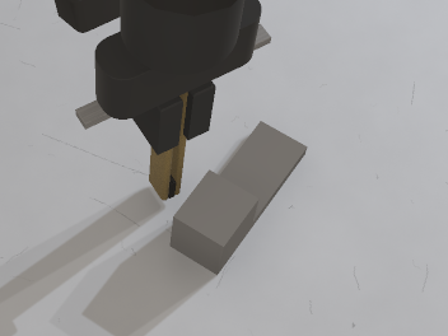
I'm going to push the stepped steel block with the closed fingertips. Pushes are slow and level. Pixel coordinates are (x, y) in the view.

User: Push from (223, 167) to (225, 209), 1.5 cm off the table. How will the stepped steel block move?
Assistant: It slides along with almost no turn.
